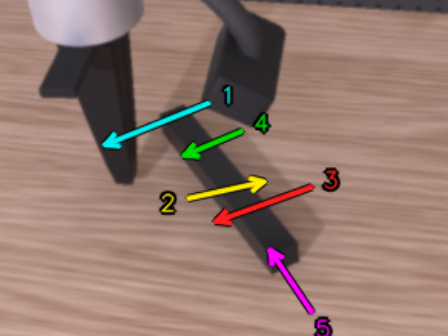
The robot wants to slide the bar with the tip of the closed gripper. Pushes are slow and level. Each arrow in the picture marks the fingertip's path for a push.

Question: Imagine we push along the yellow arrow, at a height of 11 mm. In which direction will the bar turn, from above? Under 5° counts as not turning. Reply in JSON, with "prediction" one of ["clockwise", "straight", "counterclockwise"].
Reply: {"prediction": "counterclockwise"}
